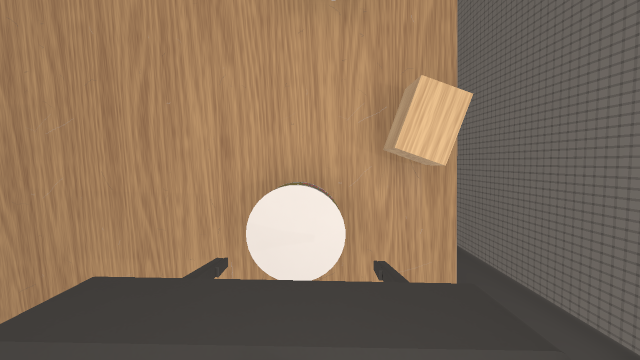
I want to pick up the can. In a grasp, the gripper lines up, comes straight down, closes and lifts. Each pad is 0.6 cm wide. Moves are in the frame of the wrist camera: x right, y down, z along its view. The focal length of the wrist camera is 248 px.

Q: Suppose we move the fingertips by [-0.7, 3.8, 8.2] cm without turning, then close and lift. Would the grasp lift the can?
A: No

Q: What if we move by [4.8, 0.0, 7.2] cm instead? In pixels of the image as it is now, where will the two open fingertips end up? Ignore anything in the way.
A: [308, 236] and [408, 238]

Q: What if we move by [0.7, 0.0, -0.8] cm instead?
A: [235, 266] and [388, 269]

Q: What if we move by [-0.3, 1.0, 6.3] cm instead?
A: [251, 249] and [354, 251]

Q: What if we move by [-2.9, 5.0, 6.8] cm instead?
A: [224, 292] and [325, 294]
